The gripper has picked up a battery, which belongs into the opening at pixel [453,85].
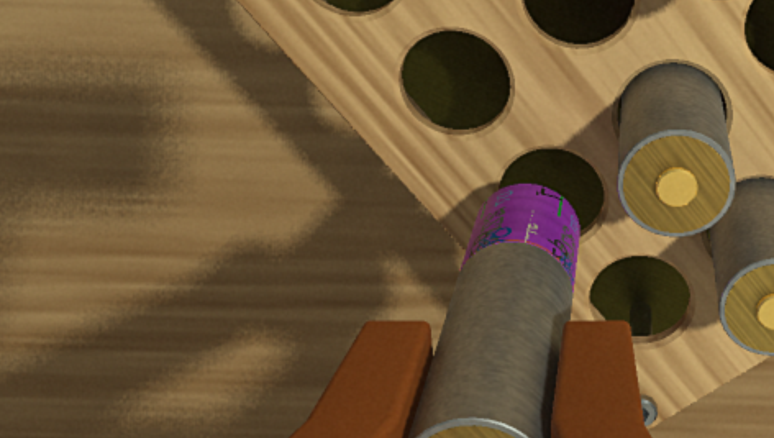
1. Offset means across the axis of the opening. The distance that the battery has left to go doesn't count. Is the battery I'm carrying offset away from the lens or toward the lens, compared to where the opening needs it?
It's offset away from the lens.

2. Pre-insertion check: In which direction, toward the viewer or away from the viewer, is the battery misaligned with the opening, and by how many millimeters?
Away from the viewer, 17.2 mm

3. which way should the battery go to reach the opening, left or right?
left

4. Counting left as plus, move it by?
19.9 mm

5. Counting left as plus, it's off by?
-19.9 mm
